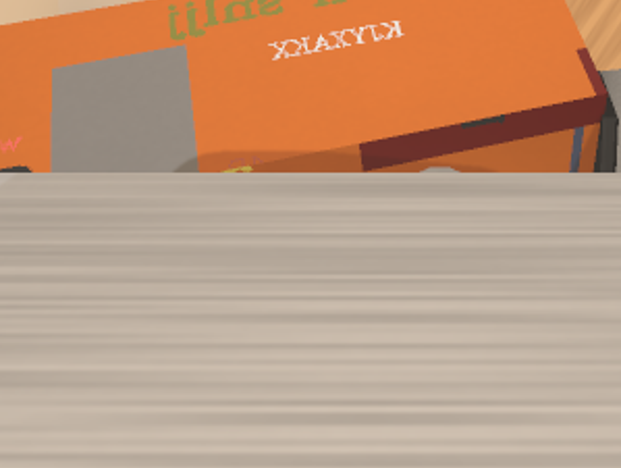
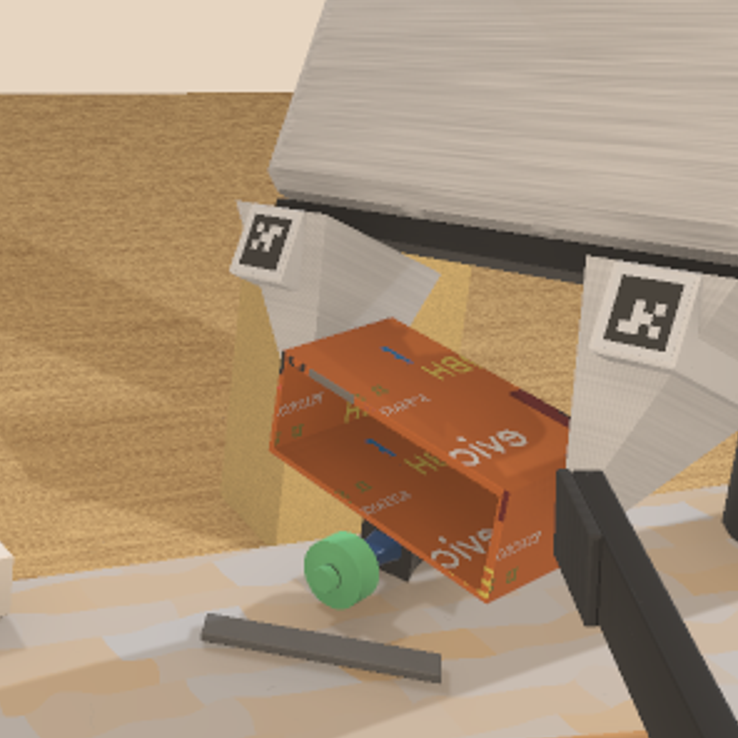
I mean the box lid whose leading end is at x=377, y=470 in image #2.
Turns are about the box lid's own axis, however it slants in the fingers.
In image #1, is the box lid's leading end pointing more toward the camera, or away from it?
away
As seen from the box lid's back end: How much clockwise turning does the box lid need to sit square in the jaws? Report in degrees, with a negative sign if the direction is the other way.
15
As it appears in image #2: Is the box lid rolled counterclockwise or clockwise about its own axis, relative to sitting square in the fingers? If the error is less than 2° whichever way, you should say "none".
clockwise
